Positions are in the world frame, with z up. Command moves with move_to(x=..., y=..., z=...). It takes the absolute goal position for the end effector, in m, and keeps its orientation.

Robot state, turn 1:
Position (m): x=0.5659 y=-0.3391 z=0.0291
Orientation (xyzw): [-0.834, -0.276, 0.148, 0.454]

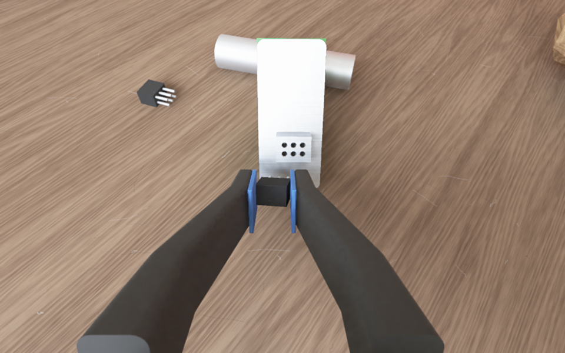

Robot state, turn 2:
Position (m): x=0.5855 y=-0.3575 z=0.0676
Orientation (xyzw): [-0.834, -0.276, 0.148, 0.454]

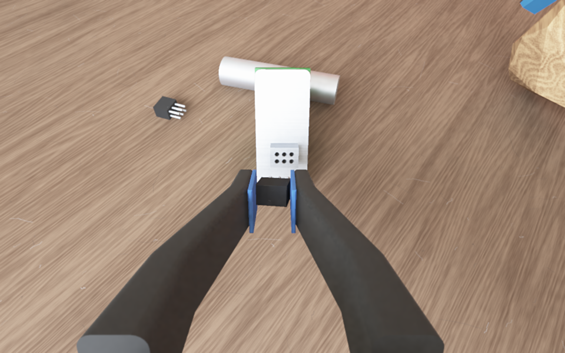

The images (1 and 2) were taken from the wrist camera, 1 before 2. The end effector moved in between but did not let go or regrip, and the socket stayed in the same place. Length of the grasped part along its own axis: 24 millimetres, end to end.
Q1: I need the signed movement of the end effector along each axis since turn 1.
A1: x=0.0196 y=-0.0184 z=0.0385
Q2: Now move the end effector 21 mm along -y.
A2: move_to(x=0.5855, y=-0.3785, z=0.0676)
